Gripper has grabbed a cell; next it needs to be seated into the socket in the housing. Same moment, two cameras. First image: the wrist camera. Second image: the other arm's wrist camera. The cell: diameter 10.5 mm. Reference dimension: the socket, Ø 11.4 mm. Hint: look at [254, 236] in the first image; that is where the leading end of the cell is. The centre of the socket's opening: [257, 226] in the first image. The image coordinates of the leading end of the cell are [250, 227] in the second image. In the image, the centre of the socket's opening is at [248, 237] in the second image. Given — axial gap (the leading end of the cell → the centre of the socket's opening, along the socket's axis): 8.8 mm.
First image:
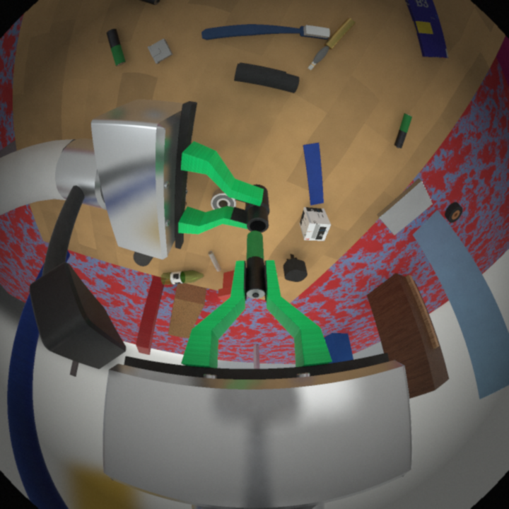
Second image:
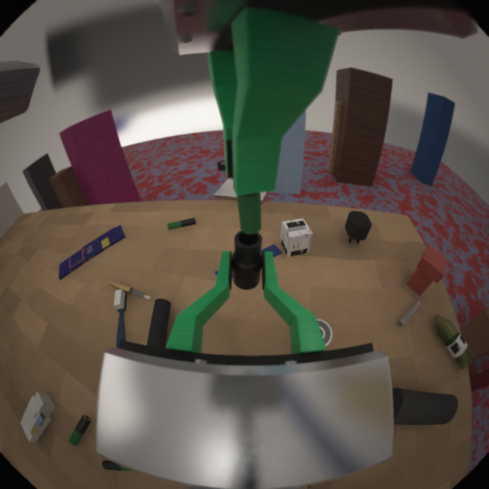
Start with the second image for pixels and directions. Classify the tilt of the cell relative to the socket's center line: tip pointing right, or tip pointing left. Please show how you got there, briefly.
Tip at [250, 227]
10 mm back along its center line: [249, 211]
If it were straight, that would be at [251, 211]
The difference has a component of 1.9 px left
At about 2.13 px/mm, that's 1.9 / 2.13 = 0.9 mm
Its tail end leans asin(0.9 / 10) = 5° that way, so its tip points right
Answer: right
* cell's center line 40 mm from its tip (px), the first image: [255, 287]
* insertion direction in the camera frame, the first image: [-0.01, -0.81, 0.59]
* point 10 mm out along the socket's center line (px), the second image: [249, 223]
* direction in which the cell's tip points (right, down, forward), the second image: [0.07, 0.69, 0.72]
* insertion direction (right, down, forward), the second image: [-0.02, 0.71, 0.70]
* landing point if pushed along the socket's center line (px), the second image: [250, 240]
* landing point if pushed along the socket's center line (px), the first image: [254, 226]
